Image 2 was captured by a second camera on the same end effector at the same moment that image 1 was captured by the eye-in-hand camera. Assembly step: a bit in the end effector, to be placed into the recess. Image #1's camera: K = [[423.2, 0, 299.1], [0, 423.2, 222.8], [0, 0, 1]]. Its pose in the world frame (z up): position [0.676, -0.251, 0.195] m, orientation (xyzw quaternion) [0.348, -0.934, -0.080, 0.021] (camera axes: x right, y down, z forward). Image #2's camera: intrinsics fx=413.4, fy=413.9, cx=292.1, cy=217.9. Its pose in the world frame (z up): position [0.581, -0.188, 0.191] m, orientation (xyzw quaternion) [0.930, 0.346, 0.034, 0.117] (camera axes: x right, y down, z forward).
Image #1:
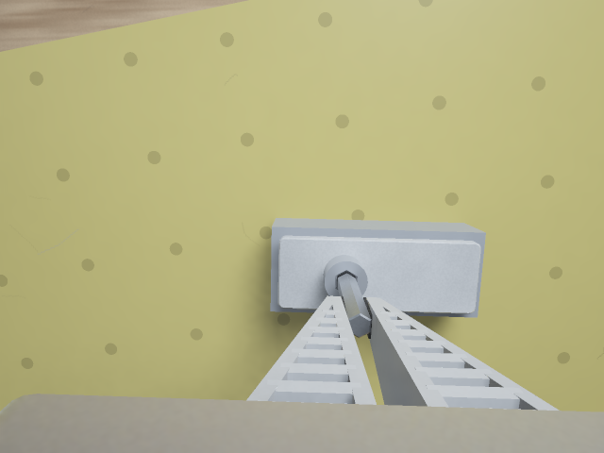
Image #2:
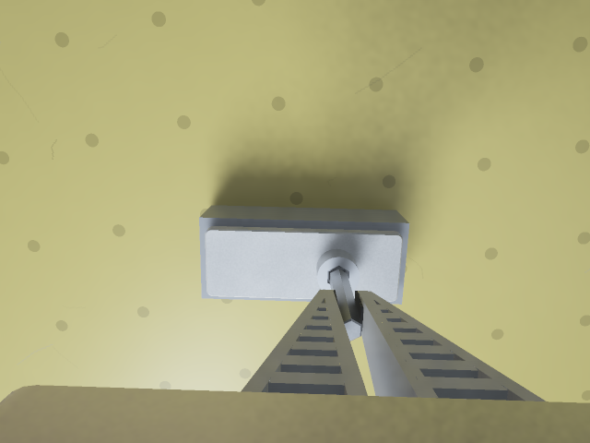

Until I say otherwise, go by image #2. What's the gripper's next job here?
It's lined up and straight, so push it straight in.
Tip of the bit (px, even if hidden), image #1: (346,282)
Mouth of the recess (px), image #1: (346,282)
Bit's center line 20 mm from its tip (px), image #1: (351,300)
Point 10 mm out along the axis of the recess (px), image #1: (348,290)
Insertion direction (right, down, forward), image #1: [0.02, -0.16, 0.99]
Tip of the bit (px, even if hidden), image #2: (338,277)
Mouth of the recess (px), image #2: (338,277)
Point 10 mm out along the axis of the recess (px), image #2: (340,287)
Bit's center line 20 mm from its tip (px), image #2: (343,299)
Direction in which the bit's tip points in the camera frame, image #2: [0.02, -0.24, 0.97]
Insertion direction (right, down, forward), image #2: [0.02, -0.24, 0.97]
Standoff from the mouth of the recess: 0.02 cm
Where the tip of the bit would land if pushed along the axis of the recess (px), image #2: (338,277)
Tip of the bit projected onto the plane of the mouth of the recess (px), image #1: (346,282)
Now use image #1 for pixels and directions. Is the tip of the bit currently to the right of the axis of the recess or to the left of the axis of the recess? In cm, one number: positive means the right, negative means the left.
0.01
